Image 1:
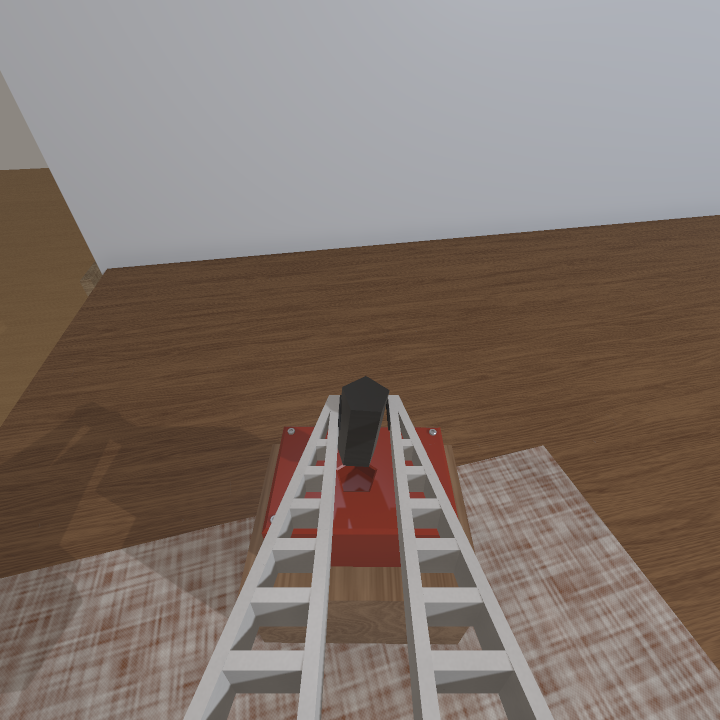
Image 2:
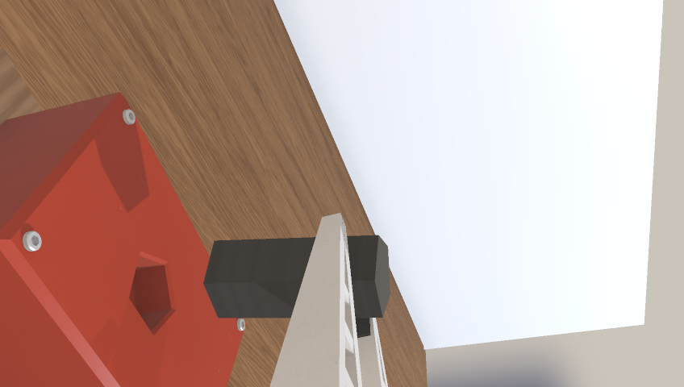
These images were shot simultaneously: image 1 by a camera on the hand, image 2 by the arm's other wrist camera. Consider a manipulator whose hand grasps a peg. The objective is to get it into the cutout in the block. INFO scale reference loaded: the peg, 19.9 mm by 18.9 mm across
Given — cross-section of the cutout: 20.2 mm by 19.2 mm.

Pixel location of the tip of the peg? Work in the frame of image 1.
(356, 450)

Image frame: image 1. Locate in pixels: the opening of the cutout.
(356, 475)

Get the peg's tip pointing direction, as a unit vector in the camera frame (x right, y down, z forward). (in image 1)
[-0.10, 0.71, 0.70]

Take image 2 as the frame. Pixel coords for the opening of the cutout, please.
(154, 291)

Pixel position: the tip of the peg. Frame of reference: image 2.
(221, 277)

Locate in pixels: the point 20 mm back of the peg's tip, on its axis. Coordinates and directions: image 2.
(294, 276)

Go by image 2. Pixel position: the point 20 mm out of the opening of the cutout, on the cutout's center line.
(221, 280)

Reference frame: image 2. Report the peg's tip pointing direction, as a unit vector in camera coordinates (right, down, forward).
[-0.97, 0.05, 0.25]

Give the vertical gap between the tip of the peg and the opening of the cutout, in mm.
19.5 mm

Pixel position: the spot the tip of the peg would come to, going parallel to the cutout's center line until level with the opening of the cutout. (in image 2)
(155, 287)

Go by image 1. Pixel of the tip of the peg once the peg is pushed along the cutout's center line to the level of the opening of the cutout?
(356, 472)

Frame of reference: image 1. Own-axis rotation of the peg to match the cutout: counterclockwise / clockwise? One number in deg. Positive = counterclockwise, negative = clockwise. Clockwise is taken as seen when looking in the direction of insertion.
0

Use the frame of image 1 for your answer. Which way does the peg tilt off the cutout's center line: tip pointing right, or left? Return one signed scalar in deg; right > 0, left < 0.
-6

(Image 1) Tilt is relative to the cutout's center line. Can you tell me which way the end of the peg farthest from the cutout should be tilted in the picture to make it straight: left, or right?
Left

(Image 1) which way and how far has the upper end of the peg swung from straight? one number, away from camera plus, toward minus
-4°

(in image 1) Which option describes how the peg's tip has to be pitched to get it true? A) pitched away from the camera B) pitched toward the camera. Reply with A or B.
B

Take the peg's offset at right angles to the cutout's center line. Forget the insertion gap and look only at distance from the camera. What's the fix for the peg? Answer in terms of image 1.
Move it toward the camera.

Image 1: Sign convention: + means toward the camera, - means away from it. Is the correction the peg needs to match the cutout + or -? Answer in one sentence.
The correction is +.

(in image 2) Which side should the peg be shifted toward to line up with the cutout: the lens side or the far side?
the lens side

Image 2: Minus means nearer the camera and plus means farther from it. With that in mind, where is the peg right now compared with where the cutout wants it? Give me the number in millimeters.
+1.0 mm
